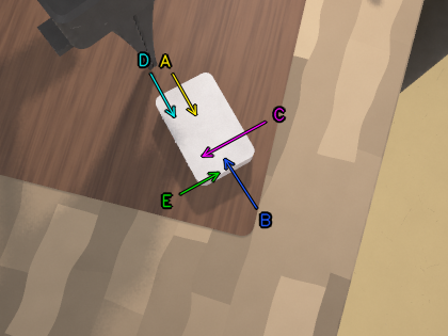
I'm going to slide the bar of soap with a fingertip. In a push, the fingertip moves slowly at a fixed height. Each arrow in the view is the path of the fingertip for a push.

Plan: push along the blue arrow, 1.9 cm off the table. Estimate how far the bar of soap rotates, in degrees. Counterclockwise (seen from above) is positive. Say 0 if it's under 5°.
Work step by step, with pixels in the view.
The push goes from [256, 208] to [225, 159].
In the view, it goes mostly up.
The center of mass is at [204, 129].
The push's line passes through the center of mass.
Pushing up, through the center of mass, slides it with almost no turn.
Answer: 0
